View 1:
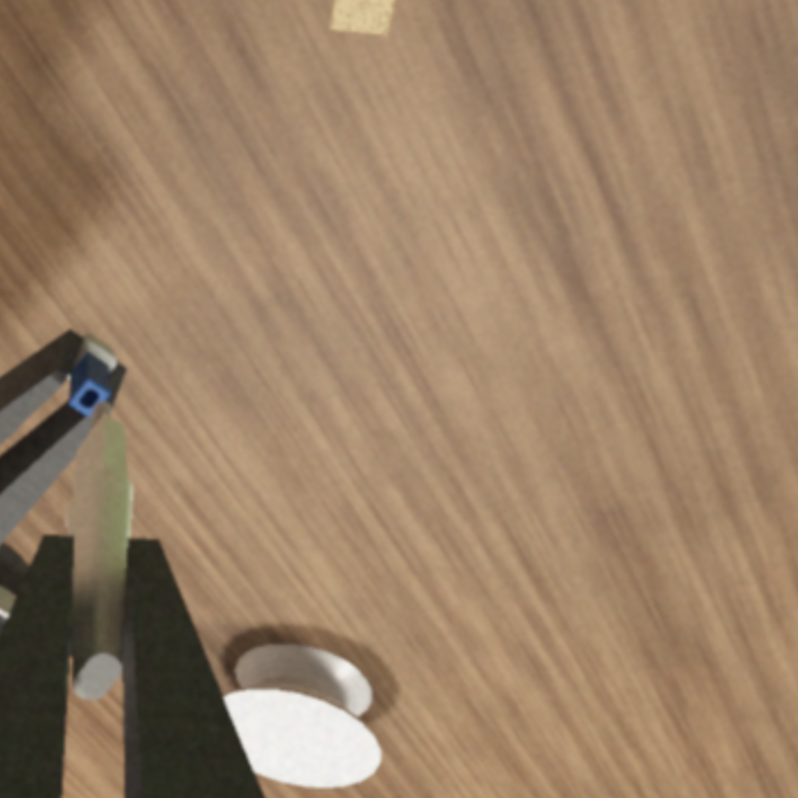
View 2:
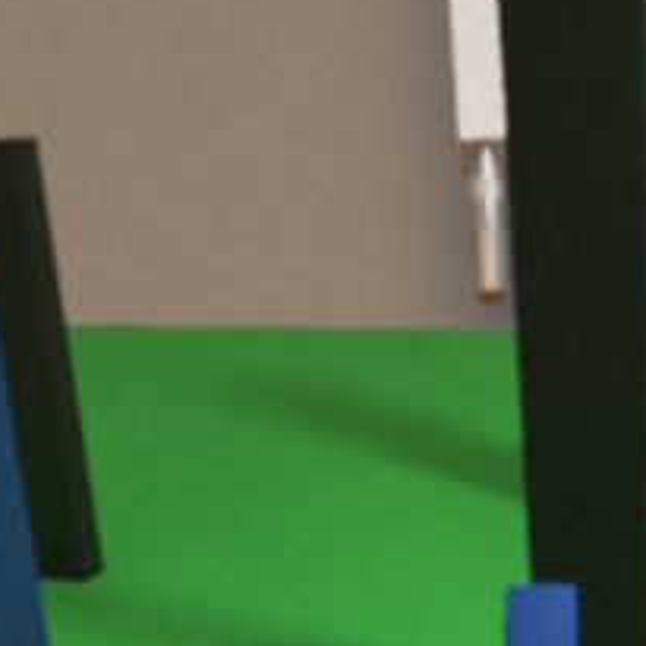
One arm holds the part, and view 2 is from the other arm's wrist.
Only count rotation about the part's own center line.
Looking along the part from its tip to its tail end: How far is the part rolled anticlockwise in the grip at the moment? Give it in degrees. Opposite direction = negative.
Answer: 32

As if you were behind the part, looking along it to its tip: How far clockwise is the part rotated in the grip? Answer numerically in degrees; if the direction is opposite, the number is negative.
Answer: 32

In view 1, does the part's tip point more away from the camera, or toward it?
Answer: away
